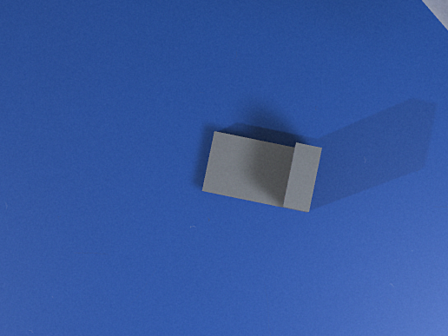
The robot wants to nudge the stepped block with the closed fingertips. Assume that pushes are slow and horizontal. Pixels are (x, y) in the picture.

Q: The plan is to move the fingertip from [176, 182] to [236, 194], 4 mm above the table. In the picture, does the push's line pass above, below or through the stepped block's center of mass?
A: Below it

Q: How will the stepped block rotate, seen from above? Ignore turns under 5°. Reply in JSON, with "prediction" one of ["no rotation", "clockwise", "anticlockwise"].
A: {"prediction": "anticlockwise"}
